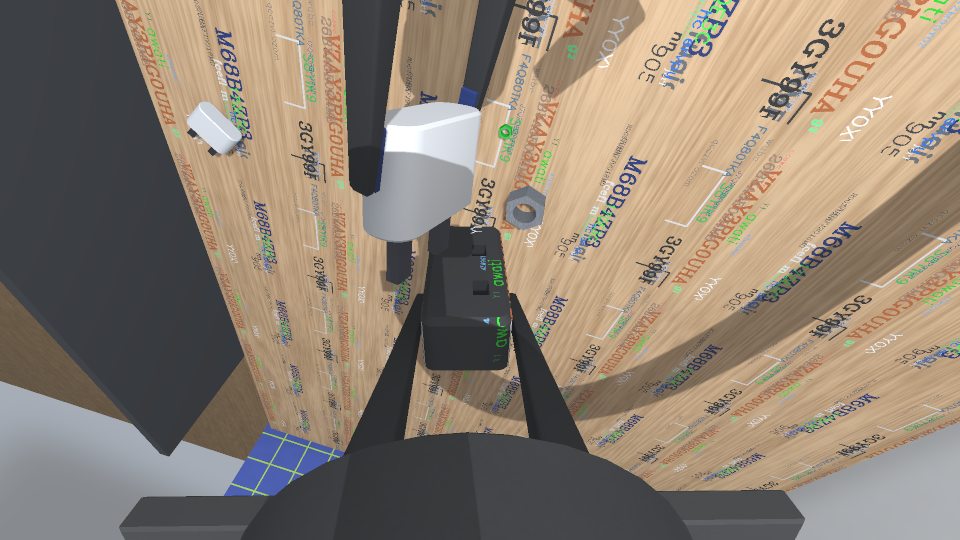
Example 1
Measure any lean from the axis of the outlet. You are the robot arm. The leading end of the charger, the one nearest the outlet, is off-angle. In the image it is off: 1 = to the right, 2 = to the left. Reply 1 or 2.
2
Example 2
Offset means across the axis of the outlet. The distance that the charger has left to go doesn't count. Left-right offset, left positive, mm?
19.1 mm
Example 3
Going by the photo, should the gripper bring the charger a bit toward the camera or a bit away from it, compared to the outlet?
A bit away from the camera, 7.7 mm.
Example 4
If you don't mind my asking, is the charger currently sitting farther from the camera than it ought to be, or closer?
closer
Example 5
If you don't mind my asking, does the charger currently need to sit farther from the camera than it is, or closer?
farther
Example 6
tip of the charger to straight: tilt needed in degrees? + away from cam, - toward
+4°
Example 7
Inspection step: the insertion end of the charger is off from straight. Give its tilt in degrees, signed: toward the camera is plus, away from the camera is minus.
4°
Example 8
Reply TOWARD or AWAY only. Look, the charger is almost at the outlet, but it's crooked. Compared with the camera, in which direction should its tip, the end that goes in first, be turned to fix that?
AWAY
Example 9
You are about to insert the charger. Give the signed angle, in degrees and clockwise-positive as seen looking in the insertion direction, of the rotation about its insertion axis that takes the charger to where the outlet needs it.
-27°
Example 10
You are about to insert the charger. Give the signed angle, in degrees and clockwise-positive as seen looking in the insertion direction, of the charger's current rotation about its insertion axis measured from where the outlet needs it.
+27°
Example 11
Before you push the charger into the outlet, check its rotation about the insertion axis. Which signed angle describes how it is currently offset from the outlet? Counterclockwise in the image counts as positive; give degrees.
-27°
